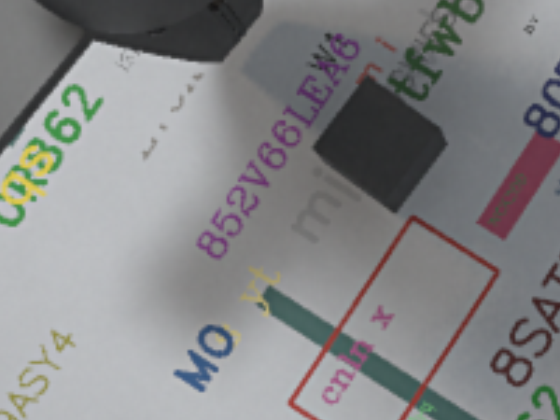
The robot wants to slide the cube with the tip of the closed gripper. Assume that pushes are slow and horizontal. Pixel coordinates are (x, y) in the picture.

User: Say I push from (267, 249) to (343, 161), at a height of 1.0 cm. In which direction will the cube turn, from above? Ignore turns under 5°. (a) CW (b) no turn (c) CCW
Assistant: a
